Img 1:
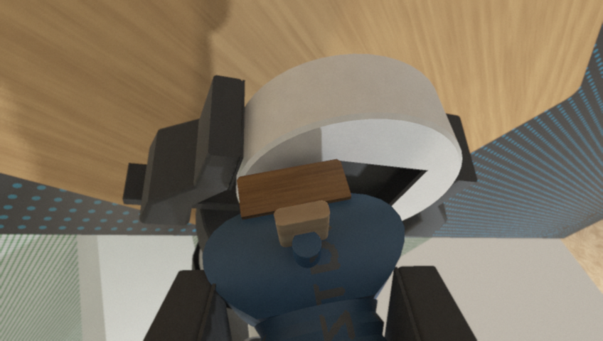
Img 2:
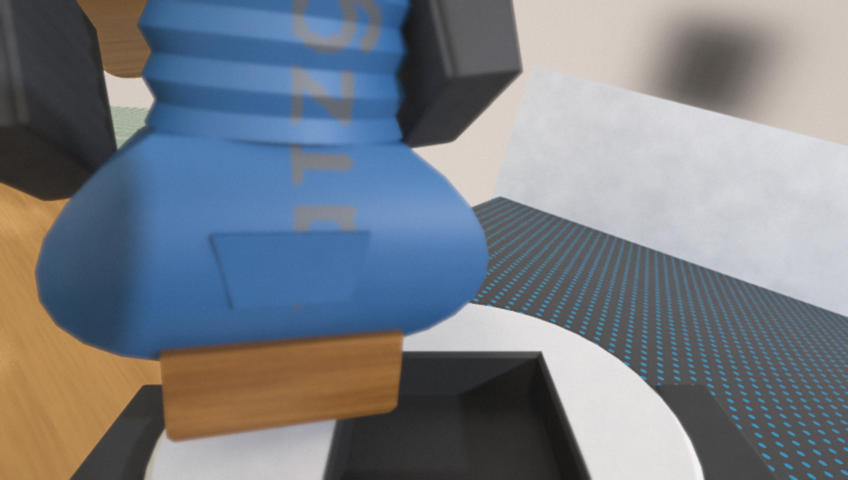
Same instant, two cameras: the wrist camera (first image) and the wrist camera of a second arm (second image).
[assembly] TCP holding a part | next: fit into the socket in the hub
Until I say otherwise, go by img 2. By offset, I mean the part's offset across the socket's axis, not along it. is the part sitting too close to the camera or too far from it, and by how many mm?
too far from the camera, 6.6 mm
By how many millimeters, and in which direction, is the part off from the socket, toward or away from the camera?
6.6 mm away from the camera
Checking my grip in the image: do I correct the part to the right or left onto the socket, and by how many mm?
Right, 20.1 mm
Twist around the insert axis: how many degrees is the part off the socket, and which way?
19.4°, counterclockwise
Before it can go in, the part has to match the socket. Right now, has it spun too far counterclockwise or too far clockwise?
counterclockwise
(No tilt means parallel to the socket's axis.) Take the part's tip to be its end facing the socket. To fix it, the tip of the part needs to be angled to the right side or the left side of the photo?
It needs to be angled to the right side.
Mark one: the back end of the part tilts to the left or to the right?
right
